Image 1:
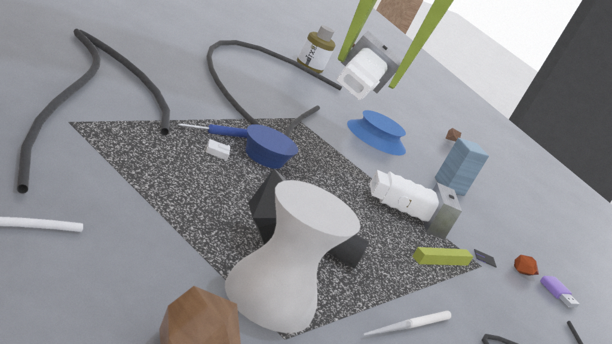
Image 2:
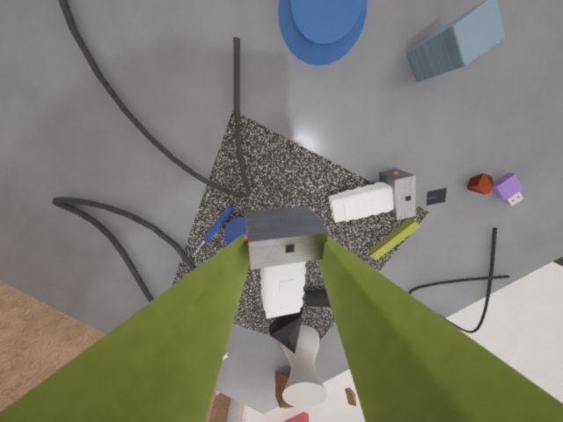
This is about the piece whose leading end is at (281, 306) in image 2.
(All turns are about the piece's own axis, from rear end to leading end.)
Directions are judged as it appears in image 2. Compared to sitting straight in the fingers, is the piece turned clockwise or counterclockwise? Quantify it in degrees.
13° counterclockwise

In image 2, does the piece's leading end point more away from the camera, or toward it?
away

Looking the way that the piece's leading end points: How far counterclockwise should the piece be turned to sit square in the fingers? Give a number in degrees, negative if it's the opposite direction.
-13

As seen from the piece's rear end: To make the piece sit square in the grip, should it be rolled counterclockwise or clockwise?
clockwise
